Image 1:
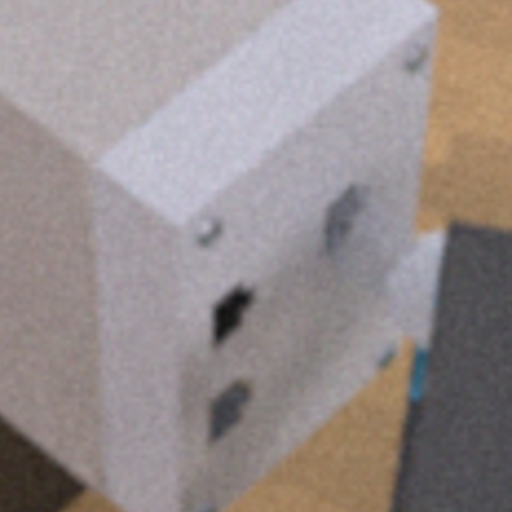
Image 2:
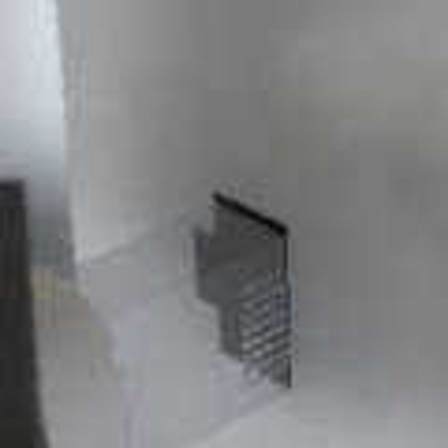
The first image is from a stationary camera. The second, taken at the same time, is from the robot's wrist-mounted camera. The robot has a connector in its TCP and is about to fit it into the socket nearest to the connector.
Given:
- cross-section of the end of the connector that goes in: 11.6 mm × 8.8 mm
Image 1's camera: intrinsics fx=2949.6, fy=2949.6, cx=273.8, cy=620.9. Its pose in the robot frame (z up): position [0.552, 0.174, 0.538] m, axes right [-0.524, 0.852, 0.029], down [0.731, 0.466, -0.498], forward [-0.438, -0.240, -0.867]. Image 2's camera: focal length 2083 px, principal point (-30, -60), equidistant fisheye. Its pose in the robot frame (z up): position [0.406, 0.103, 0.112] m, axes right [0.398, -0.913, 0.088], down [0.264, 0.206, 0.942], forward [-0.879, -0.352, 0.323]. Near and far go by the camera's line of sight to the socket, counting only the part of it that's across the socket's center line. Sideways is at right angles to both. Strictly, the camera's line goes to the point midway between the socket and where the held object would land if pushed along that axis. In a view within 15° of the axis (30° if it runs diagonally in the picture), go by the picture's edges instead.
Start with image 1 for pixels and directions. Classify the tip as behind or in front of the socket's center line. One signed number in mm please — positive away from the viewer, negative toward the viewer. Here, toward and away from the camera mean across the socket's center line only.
-0.4
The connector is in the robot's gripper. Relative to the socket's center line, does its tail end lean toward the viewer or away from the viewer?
toward
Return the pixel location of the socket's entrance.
(340, 219)
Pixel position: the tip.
(338, 222)
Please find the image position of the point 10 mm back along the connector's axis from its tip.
(387, 257)
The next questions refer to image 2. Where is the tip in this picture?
(255, 296)
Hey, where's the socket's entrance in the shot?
(252, 290)
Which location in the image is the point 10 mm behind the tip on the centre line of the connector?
(133, 357)
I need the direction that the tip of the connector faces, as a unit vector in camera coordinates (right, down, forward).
[0.82, -0.28, 0.50]
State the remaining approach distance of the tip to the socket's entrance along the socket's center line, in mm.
0.3 mm
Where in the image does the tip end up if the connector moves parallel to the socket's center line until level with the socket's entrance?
(259, 294)
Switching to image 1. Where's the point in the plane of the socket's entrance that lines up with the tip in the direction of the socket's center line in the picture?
(337, 221)
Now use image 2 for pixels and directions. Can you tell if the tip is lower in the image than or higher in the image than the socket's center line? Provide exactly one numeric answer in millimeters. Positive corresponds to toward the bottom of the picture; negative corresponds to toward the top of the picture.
0.4
